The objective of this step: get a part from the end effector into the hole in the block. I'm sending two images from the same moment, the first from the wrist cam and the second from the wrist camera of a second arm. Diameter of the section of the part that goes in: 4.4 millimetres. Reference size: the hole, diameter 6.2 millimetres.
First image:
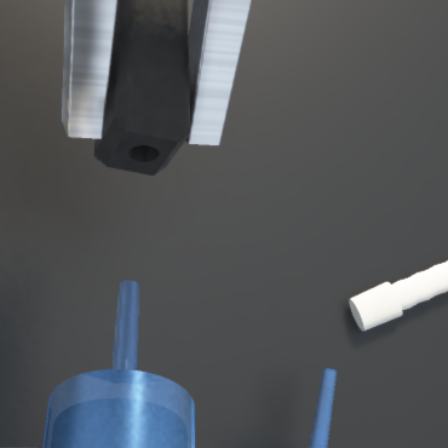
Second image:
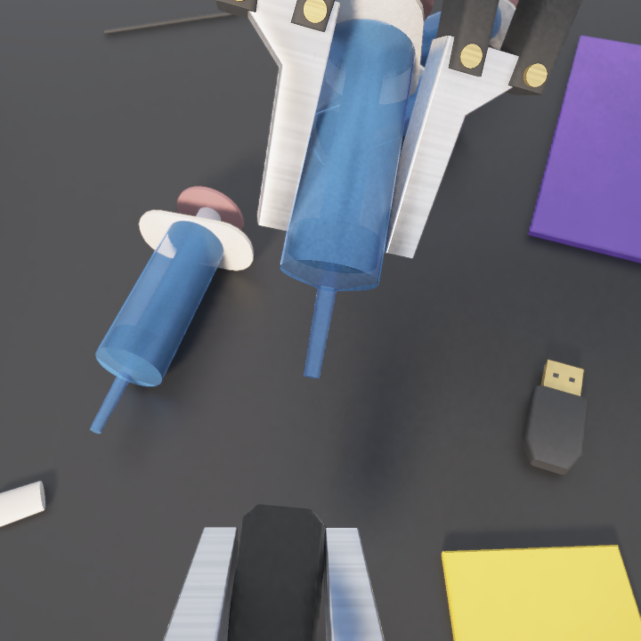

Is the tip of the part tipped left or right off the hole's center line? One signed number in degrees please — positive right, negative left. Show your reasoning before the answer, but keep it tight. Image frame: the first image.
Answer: Tip at [129, 286]
20 mm back along its center line: [123, 386]
If it were straight, that would be at [126, 397]
The difference has a component of 3.1 px left
At about 6.09 px/mm, that's 3.1 / 6.09 = 0.5 mm
Its rear end leans asin(0.5 / 20) = 1° that way, so its tip points right
So: 1

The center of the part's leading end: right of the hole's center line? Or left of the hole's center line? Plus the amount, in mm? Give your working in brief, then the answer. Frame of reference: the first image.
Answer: Tip at [129, 286], hole at [143, 153]
Gap along the axis ≈ 28.6 mm
Pushed straight in, it lands at [132, 151]
Its miss has a component of 11.1 px left
Scale that way ≈ 5.05 px/mm
Offset = 11.1 / 5.05 = 2.2 mm
So: 2.2 mm left

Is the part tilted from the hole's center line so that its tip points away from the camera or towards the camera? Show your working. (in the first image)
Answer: If it were straight, the part would be seen about 67° from end-on
It's seen about 54° from end-on
Its rear end leans 67 - 54 = 13° towards the camera, so its tip points away from the camera
So: Away
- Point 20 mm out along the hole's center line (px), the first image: [142, 244]
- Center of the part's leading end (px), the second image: [311, 377]
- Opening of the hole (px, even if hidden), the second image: [285, 509]
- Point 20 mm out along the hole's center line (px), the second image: [296, 414]
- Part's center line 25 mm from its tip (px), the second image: [330, 270]
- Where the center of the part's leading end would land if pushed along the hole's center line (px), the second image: [297, 510]
